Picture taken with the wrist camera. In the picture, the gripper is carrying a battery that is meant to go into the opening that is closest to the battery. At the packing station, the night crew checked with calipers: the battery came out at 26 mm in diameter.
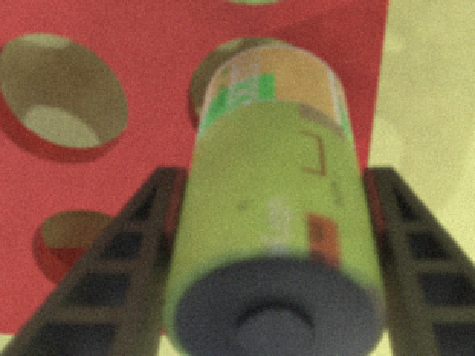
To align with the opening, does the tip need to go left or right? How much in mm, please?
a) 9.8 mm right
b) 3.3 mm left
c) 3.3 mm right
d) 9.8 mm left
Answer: b

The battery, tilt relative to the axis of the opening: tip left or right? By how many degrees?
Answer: 0°

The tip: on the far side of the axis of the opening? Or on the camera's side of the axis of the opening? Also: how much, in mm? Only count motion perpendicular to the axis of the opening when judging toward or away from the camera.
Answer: Camera's side, 0.2 mm

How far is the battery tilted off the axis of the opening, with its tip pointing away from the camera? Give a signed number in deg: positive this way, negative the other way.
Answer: -4

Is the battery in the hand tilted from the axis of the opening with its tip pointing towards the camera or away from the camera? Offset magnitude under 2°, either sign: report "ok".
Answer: Towards

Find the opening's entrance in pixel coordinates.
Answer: [257, 106]

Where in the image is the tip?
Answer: [274, 111]

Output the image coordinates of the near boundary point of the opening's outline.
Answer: [257, 36]

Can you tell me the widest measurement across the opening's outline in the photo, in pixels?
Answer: 140 px

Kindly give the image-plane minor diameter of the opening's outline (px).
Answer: 129 px

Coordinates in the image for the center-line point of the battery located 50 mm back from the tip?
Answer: [274, 328]

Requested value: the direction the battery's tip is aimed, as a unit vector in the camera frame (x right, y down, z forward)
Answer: [0.00, -0.63, 0.77]

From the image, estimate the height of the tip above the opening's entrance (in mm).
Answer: 2.7 mm

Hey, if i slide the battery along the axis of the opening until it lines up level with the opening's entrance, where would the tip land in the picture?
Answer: [274, 105]

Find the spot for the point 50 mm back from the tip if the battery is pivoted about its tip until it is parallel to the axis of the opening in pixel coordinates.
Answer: [277, 308]
